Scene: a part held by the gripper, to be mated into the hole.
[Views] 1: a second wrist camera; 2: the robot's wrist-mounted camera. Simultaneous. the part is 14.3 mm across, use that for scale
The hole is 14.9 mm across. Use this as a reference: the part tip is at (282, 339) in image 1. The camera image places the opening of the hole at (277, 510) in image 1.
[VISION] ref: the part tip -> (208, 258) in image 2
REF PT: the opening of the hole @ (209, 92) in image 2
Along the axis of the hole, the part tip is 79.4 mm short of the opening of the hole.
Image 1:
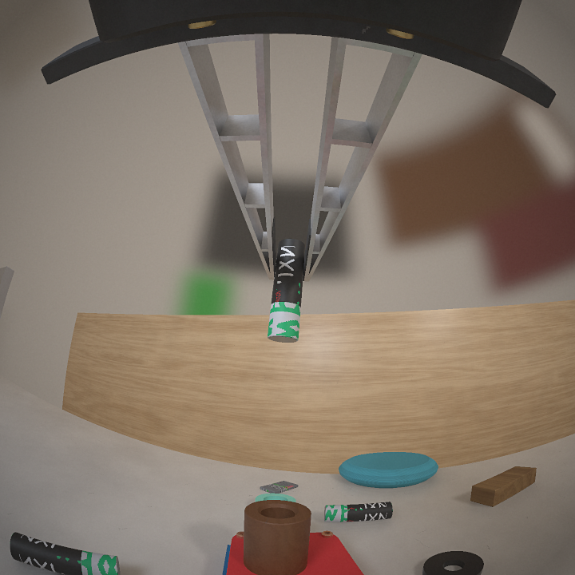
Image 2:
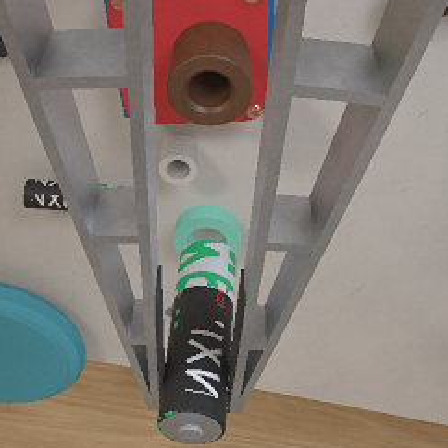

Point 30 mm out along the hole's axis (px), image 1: (281, 449)
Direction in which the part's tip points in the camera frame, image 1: [-0.09, 0.92, -0.38]
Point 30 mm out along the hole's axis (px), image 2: (206, 140)
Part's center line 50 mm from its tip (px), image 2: (191, 429)
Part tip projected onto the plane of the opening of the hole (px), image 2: (214, 99)
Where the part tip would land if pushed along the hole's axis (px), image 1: (274, 508)
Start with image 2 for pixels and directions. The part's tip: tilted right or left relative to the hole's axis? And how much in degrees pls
Right, 2.5°
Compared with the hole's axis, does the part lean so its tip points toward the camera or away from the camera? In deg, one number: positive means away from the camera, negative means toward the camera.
+0.1
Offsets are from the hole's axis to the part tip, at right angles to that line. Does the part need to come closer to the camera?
Yes.
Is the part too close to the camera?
No.
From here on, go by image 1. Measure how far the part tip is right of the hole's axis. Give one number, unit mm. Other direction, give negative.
-2
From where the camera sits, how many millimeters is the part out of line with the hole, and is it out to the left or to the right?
2 mm, to the left
